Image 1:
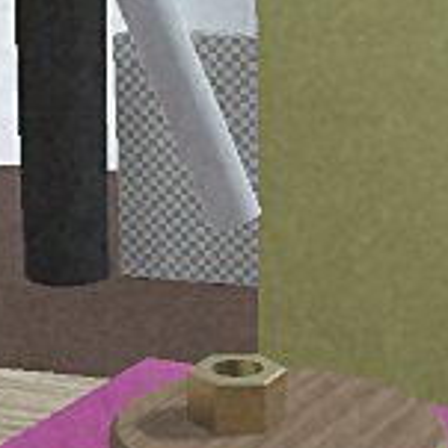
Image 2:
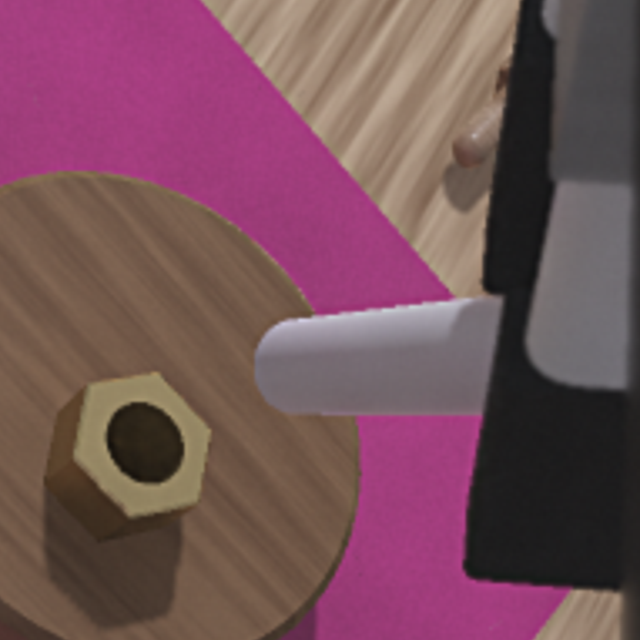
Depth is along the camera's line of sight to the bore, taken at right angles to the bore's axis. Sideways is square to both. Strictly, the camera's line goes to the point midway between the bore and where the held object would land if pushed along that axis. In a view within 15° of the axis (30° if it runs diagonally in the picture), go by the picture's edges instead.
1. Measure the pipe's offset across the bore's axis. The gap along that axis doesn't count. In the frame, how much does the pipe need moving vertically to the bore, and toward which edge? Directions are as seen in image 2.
4 mm, toward the top edge
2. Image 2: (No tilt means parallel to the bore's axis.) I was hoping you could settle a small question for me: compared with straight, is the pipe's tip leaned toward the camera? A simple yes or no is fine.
No
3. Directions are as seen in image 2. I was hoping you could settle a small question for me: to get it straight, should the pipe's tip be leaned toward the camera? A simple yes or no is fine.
Yes
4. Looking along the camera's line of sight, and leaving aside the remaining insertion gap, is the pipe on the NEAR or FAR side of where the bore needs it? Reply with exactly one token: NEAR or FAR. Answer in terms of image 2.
FAR
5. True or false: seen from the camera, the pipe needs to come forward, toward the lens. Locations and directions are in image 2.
True
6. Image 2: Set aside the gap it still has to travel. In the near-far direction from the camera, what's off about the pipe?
It's too far from the camera.
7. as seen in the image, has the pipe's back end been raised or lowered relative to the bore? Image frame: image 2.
it's been lowered.
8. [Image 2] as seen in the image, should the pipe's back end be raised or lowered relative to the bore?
it should be raised.
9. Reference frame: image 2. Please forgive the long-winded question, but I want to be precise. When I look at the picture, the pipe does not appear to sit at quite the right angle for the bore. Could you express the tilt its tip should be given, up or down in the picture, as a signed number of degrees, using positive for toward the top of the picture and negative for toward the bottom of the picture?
-12°
